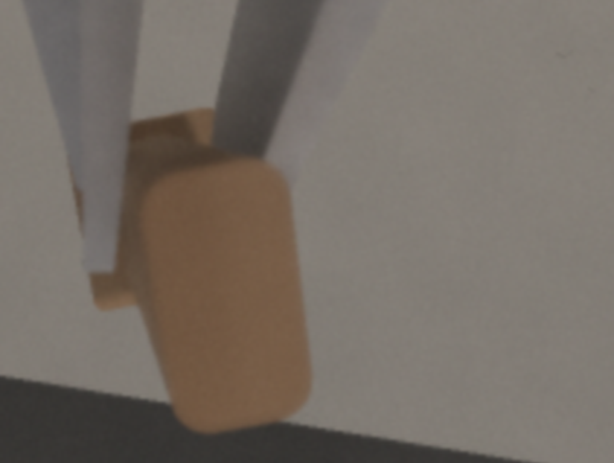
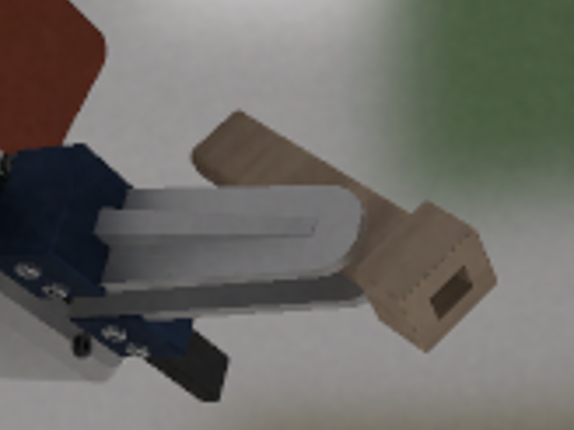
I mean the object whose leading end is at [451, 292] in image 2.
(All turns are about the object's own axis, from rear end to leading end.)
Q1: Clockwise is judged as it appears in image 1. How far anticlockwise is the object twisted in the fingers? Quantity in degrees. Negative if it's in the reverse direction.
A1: 11
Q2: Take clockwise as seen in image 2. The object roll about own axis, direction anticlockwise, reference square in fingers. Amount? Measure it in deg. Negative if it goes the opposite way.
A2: -11
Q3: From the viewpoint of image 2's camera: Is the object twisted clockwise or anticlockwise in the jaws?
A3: clockwise
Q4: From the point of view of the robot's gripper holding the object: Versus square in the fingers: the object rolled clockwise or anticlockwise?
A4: anticlockwise
